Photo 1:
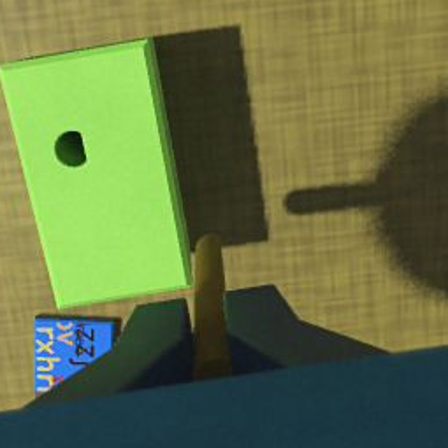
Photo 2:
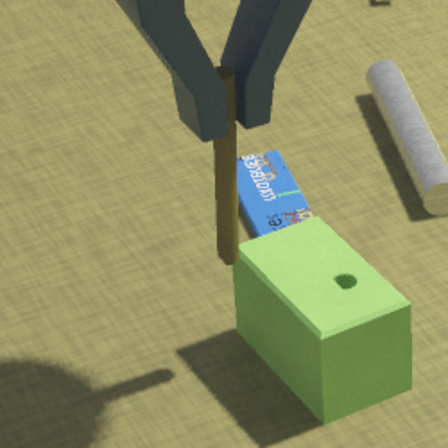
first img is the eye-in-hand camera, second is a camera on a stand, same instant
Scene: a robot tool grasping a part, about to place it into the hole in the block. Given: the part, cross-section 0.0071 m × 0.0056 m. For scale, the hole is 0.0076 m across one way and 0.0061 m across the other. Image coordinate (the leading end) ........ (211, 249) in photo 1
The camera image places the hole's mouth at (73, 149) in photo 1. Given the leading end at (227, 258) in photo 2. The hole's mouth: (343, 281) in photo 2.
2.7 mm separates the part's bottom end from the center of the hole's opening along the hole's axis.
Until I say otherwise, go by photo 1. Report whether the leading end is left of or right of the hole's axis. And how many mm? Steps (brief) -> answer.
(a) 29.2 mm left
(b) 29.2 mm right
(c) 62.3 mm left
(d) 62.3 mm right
Leading end at (211, 249), hole at (73, 149)
Gap along the axis ≈ 2.7 mm
Pushed straight in, it lands at (211, 246)
Its miss has a component of 135.0 px right
Scale that way ≈ 4.63 px/mm
Offset = 135.0 / 4.63 = 29.2 mm
So: b
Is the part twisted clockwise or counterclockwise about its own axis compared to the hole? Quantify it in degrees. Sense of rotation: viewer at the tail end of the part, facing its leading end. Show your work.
Across its leading end, its midline runs from (199, 251) to (224, 247)
Matched to the hole, that would run from (199, 251) to (224, 247)
So it's rolled about 0°
So: 0 degrees
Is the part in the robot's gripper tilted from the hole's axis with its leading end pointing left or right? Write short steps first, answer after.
Leading end at (211, 249)
50 mm back along its center line: (216, 338)
If it were straight, that would be at (227, 344)
The difference has a component of 10.8 px left
At about 6.47 px/mm, that's 10.8 / 6.47 = 1.7 mm
Its tail end leans asin(1.7 / 50) = 2° that way, so its leading end points right
So: Right
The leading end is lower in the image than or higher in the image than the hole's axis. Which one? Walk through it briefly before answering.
Leading end at (211, 249), hole at (73, 149)
Gap along the axis ≈ 2.7 mm
Pushed straight in, it lands at (211, 246)
Its miss has a component of 97.9 px down in the image
Scale that way ≈ 4.52 px/mm
Offset = 97.9 / 4.52 = 21.7 mm
So: Lower
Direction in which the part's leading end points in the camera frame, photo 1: [0.00, -0.32, 0.95]
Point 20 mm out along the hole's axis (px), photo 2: (342, 226)
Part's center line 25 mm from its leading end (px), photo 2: (225, 190)
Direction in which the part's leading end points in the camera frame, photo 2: [-0.01, 0.79, 0.61]
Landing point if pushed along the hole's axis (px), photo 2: (228, 265)
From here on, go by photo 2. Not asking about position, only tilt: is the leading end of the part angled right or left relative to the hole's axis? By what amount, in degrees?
2 degrees left
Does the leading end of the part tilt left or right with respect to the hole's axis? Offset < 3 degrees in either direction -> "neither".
neither
